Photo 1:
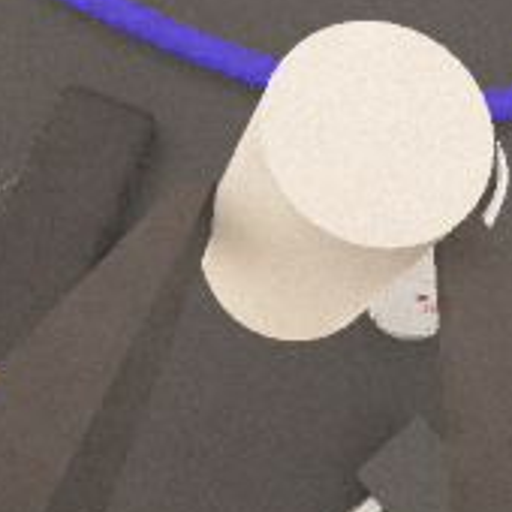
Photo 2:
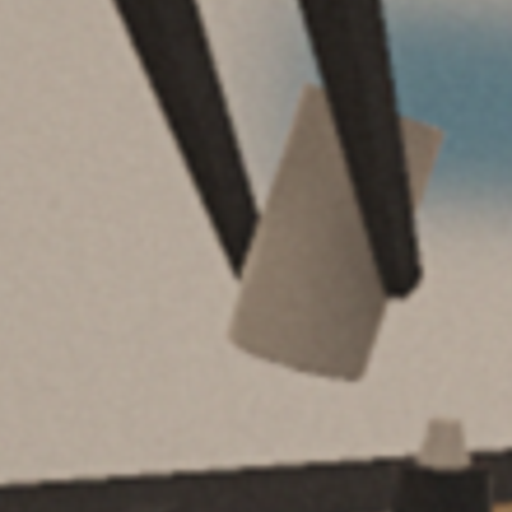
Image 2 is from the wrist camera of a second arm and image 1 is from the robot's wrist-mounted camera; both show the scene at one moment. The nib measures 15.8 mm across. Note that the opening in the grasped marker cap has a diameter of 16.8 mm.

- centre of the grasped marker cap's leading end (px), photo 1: (293, 247)
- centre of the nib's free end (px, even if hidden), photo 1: (443, 141)
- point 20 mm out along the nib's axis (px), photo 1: (453, 92)
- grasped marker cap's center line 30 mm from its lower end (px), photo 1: (360, 157)
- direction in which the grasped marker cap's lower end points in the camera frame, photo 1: [-0.25, 0.40, 0.88]
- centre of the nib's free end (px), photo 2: (445, 419)
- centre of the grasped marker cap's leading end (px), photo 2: (294, 356)
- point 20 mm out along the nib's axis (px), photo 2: (453, 283)
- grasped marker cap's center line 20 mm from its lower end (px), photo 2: (338, 222)
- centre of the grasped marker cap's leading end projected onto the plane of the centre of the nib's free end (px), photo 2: (292, 416)
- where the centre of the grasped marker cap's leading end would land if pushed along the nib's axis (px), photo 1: (296, 261)
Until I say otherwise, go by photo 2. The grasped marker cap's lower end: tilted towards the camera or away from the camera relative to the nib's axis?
away
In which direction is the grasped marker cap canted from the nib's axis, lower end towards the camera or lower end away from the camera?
away
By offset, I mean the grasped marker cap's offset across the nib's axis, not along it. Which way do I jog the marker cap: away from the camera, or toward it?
away
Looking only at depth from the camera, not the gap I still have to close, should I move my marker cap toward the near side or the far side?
Toward the far side.
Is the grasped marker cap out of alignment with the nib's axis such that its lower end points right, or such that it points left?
left
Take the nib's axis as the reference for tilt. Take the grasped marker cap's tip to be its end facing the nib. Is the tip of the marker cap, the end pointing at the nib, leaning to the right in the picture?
No
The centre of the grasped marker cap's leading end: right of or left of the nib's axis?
left
